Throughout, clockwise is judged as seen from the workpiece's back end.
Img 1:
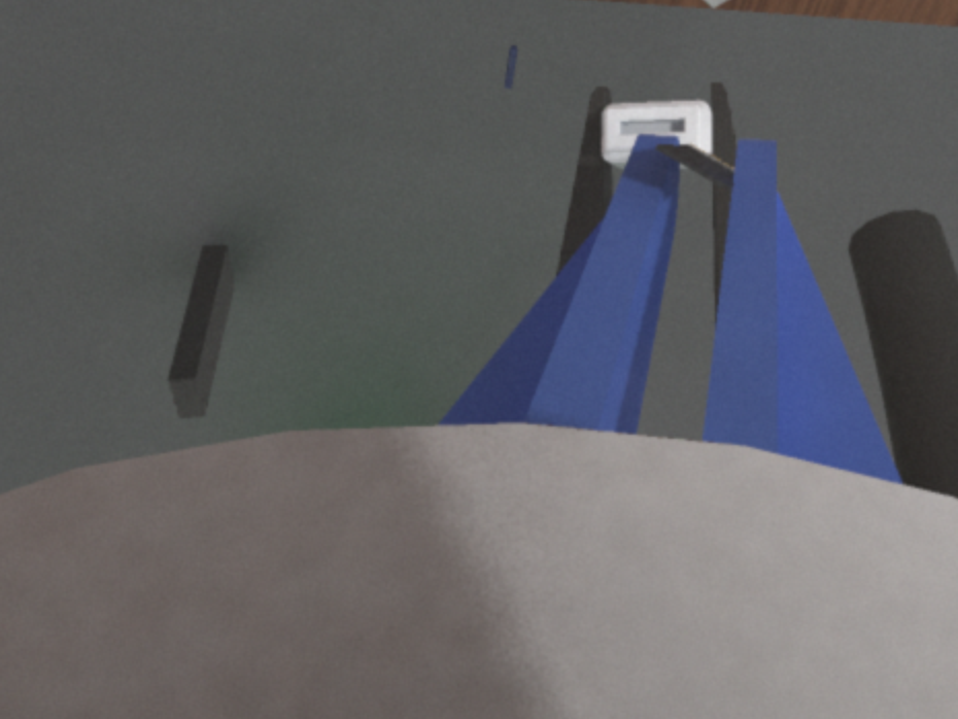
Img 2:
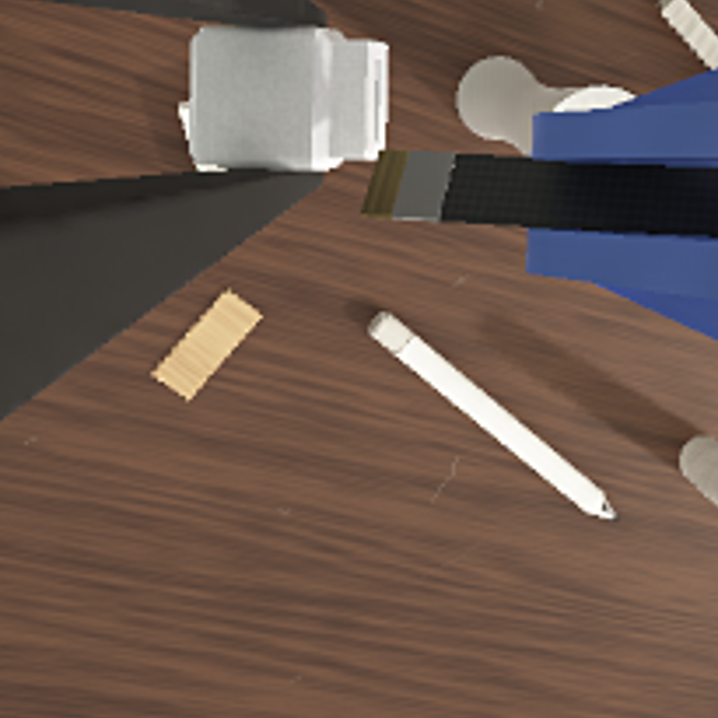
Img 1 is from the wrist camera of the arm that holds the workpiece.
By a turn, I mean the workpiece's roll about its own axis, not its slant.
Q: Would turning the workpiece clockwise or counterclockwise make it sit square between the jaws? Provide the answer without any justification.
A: Counterclockwise
